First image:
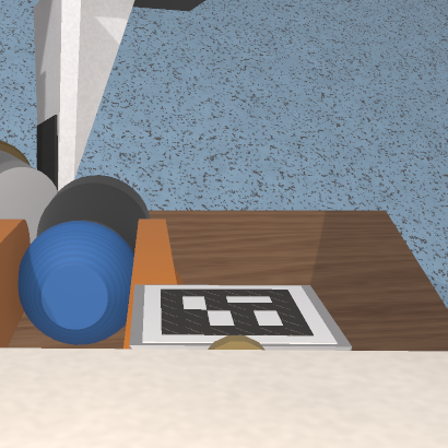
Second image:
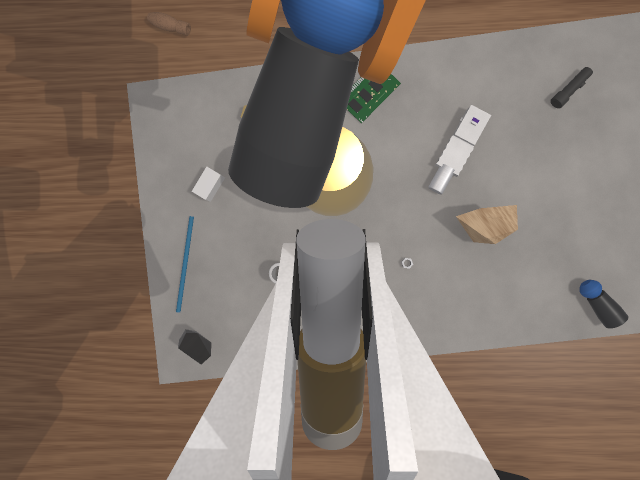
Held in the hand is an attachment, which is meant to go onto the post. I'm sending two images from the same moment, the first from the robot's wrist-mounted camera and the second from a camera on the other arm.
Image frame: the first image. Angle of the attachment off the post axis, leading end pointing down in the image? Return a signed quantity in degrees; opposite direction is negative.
-1.0
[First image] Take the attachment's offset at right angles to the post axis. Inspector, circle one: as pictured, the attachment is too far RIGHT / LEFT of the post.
Right
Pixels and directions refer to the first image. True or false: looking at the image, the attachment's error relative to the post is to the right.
True
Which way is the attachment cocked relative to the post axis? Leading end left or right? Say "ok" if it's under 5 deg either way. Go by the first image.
right
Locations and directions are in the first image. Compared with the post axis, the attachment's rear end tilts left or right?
left
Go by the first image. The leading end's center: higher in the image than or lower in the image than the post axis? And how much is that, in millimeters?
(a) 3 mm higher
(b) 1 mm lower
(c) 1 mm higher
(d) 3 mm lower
d
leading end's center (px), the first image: (97, 227)
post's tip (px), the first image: (21, 206)
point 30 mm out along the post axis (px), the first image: (53, 235)
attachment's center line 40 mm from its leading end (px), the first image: (77, 287)
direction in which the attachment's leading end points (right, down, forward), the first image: [0.04, -0.14, 0.99]
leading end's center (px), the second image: (274, 181)
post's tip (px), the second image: (330, 237)
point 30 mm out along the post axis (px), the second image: (330, 116)
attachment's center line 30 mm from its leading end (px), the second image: (318, 45)
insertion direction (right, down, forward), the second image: [0.02, 0.81, 0.59]
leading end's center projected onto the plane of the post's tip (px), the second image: (279, 233)
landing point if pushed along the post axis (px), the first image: (78, 214)
